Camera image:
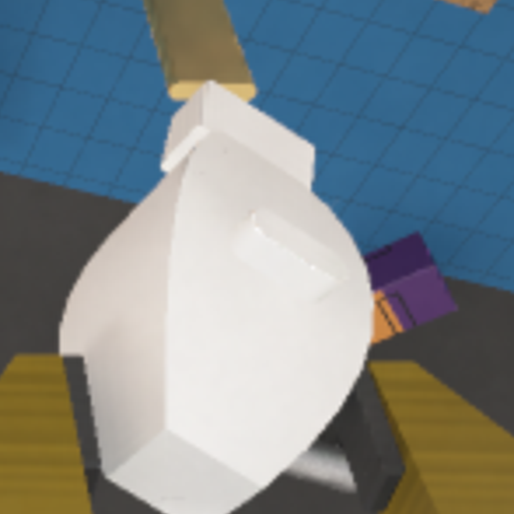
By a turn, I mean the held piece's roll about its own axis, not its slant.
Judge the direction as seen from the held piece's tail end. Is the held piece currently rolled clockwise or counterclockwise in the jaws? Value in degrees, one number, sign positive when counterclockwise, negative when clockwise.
-26
